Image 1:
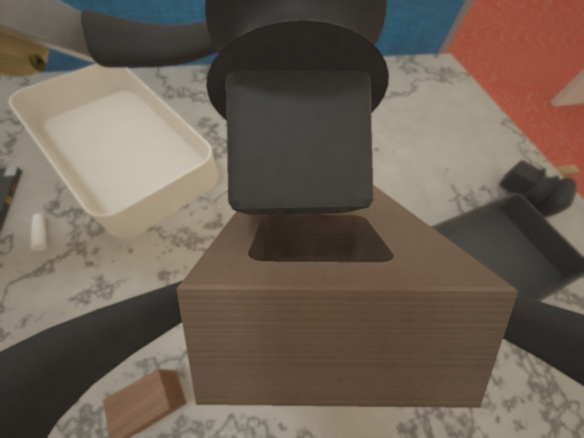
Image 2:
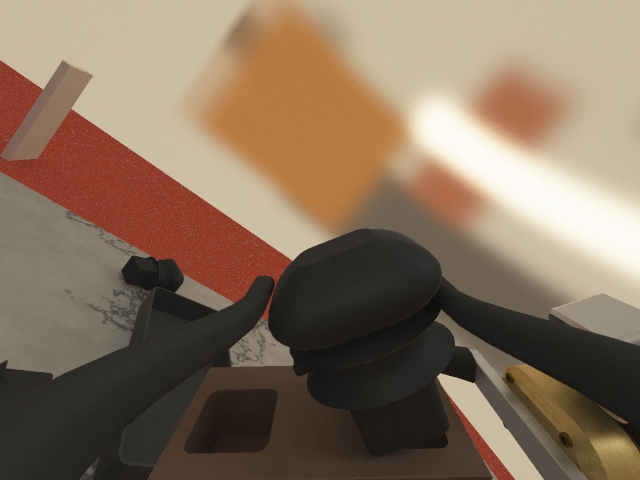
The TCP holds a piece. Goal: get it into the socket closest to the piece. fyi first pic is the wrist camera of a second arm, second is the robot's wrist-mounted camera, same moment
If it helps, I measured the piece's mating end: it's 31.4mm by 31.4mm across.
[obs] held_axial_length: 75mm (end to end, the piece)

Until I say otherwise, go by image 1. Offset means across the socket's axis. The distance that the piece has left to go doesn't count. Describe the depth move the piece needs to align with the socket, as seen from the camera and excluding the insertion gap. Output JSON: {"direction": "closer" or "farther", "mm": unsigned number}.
{"direction": "closer", "mm": 0.7}
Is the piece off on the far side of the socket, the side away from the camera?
Yes
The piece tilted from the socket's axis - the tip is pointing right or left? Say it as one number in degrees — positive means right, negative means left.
+2
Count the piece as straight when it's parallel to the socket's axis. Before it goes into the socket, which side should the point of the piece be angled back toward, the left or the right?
It should be angled back toward the left.
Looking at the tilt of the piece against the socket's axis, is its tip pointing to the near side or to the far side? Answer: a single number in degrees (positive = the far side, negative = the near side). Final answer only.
-20
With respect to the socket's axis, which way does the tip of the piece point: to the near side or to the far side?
Near side
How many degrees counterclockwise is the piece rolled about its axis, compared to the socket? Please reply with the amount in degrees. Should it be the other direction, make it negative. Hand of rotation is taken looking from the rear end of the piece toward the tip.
+3
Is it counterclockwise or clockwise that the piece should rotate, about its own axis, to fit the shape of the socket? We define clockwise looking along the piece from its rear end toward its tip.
Clockwise
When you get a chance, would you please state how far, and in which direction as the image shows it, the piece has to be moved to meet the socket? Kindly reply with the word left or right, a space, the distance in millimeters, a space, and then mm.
right 4.8 mm
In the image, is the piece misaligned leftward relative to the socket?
Yes
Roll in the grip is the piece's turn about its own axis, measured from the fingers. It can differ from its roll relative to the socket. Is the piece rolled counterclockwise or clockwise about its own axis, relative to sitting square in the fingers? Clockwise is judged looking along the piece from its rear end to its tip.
Counterclockwise
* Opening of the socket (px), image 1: (316, 233)
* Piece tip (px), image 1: (298, 211)
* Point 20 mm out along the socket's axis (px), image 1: (319, 156)
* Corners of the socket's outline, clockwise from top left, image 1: (263, 214), (363, 215), (399, 262), (244, 261)
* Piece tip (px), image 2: (399, 411)
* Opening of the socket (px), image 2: (397, 413)
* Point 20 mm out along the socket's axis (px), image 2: (399, 373)
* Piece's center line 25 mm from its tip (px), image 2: (379, 362)
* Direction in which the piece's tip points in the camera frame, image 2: [0.36, 0.90, 0.26]
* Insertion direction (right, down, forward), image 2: [0.02, 0.97, 0.24]
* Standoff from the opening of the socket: 5.7 mm
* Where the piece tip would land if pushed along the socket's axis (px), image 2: (398, 423)
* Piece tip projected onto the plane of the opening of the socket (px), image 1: (298, 231)
